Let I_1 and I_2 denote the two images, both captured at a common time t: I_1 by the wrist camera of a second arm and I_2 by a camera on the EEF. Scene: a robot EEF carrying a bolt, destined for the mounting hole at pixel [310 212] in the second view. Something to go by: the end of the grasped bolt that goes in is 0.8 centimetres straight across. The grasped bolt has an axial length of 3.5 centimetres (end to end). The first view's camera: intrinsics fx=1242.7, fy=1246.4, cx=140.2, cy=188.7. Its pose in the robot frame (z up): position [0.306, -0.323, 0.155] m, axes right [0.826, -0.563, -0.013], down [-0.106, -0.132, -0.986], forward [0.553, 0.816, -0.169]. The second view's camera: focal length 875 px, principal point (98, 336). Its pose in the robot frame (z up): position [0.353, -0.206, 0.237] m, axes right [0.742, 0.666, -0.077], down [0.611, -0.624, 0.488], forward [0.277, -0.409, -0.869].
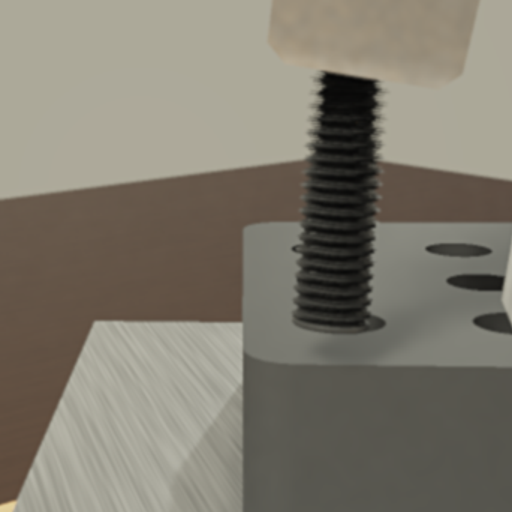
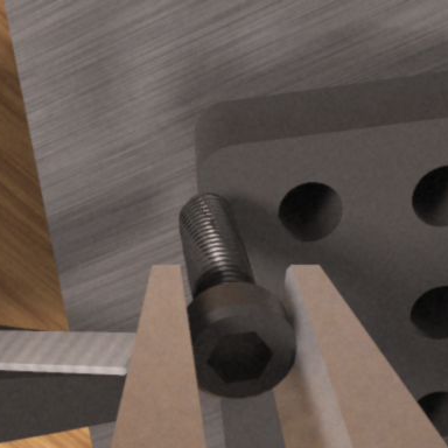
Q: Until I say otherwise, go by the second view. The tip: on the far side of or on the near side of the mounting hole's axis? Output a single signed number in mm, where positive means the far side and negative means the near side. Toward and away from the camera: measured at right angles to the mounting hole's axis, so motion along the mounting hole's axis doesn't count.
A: -4.5

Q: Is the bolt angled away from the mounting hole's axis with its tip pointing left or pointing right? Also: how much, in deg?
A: 3 degrees left

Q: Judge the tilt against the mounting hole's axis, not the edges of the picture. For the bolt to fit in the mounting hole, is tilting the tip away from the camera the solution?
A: Yes

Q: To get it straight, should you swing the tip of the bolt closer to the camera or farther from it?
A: farther
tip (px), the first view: (330, 325)
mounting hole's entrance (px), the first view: (344, 321)
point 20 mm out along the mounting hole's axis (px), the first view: (347, 142)
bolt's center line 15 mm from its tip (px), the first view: (342, 174)
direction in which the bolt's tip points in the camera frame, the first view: [-0.06, 0.99, 0.11]
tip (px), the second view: (205, 217)
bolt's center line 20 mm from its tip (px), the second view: (222, 287)
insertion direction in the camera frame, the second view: [0.08, -0.49, 0.87]
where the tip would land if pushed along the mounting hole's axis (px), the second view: (205, 207)
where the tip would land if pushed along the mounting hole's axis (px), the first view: (329, 362)

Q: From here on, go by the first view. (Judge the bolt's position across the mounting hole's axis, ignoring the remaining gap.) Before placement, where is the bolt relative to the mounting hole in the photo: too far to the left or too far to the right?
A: It's too far to the left.

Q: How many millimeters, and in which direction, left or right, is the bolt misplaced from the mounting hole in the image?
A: 1.5 mm, left
